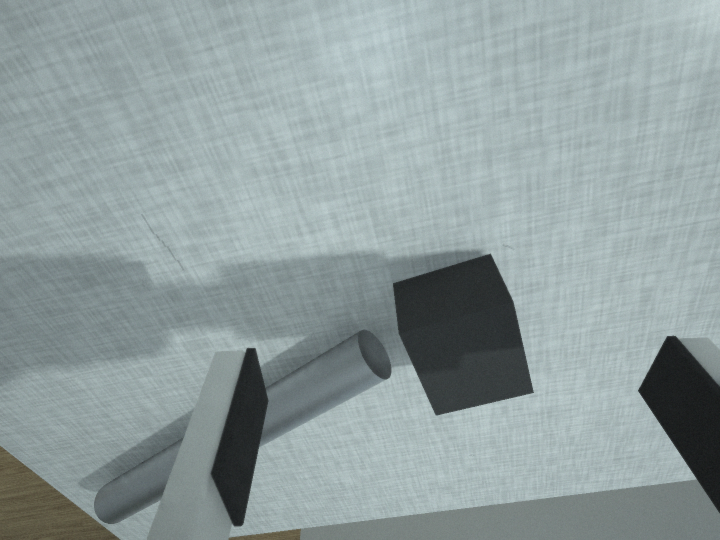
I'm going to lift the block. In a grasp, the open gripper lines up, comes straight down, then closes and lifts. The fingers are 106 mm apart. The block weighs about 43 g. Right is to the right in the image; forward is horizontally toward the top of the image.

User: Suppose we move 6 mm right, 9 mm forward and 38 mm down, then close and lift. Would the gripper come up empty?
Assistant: Yes.

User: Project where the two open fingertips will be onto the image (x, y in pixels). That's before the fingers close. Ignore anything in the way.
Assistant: [297, 268] and [615, 258]
